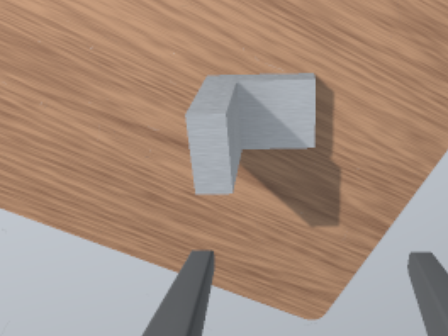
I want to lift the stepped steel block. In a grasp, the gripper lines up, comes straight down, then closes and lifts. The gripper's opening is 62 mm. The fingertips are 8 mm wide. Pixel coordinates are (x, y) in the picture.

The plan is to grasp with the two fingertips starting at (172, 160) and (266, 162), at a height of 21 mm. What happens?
It's held firmly, and lifts cleanly.
